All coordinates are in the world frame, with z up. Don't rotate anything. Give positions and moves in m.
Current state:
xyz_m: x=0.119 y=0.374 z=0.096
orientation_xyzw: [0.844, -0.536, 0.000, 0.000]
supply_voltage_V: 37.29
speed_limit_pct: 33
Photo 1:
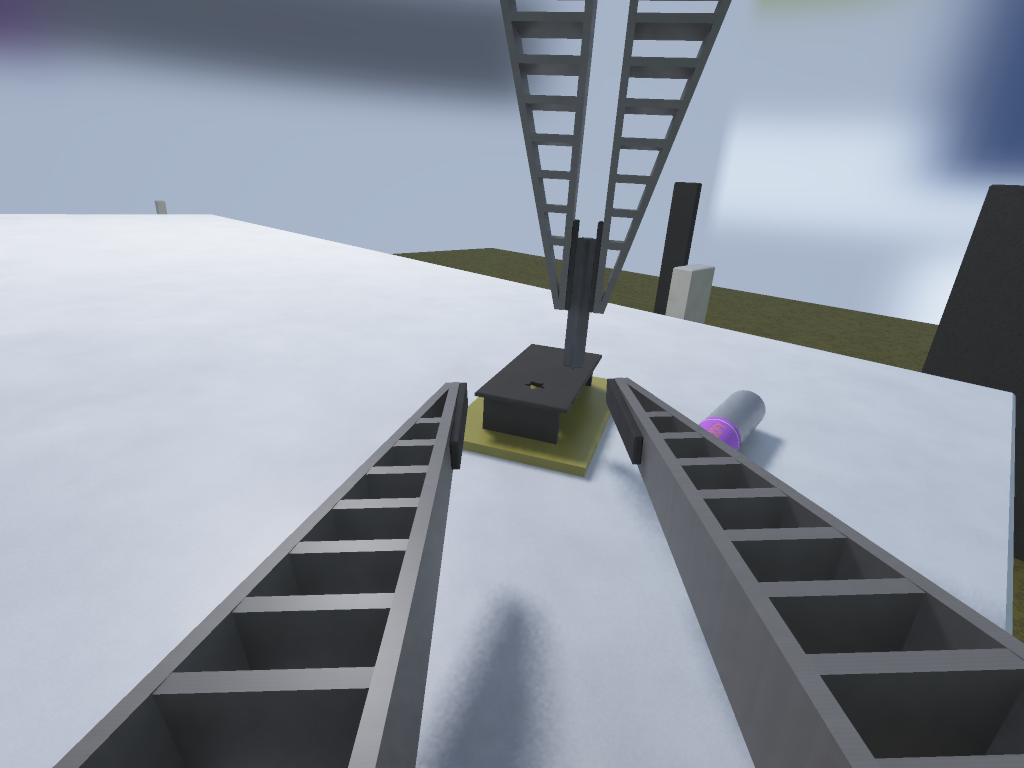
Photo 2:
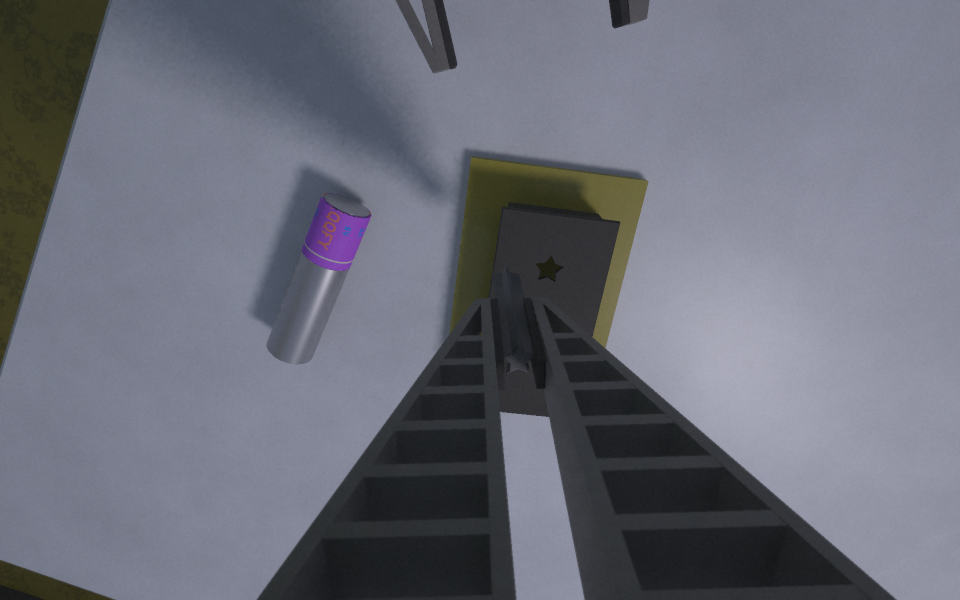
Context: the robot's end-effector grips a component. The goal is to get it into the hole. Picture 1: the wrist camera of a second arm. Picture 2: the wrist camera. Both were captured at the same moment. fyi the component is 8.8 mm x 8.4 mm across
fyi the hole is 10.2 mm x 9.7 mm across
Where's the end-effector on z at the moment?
0.096 m
